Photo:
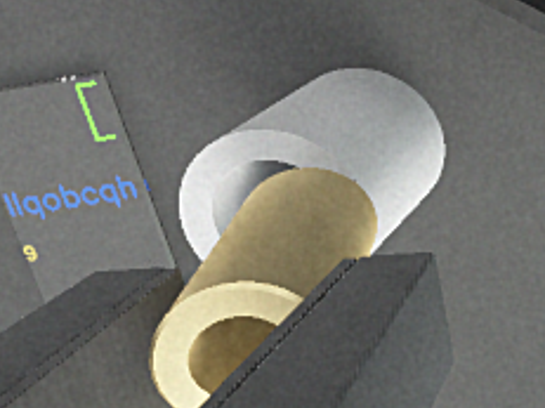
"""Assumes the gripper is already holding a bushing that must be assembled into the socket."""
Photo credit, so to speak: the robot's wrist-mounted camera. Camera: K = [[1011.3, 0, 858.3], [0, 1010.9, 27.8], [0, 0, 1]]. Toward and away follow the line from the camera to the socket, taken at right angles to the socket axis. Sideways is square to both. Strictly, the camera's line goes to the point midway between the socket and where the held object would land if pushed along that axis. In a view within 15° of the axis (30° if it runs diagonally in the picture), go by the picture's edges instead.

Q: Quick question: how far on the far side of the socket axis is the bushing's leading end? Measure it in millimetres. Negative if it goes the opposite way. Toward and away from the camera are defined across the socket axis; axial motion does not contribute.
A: -5

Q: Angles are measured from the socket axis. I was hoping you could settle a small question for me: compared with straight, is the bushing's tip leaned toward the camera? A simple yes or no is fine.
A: No

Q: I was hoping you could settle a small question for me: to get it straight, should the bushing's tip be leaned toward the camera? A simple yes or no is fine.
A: Yes

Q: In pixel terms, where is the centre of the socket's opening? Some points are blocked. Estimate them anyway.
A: [274, 216]

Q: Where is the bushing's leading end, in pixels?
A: [309, 226]

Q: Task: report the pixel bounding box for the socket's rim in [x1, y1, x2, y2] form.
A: [211, 160, 337, 271]

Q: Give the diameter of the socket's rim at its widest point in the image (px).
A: 129

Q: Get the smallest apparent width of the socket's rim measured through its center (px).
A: 107

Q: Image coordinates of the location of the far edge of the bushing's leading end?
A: [261, 270]

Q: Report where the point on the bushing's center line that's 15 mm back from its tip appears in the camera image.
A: [277, 288]

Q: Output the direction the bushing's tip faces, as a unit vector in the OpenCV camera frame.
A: [-0.29, -0.23, 0.93]

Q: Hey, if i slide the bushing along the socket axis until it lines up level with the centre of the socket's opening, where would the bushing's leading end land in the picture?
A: [324, 212]

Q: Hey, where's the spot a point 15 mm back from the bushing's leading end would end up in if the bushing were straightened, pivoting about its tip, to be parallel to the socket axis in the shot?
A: [232, 295]
